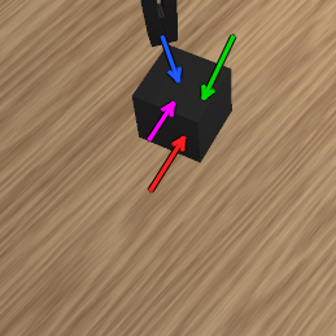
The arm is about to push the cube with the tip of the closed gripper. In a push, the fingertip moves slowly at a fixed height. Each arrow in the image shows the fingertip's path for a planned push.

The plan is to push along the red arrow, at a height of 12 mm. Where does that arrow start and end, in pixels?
From (151, 189) to (183, 138)

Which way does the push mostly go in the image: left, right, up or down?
up

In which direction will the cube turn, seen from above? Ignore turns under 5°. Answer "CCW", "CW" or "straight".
CCW
